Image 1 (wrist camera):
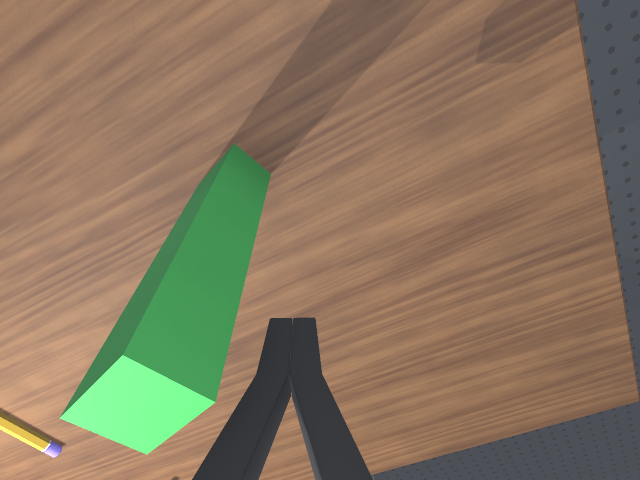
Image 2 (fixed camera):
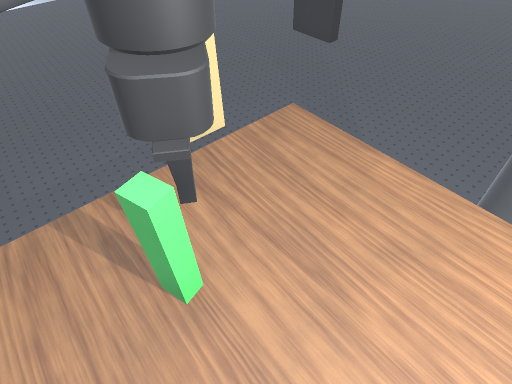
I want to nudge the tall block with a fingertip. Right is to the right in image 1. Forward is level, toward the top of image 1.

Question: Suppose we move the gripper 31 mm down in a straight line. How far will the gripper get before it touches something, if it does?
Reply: All the way
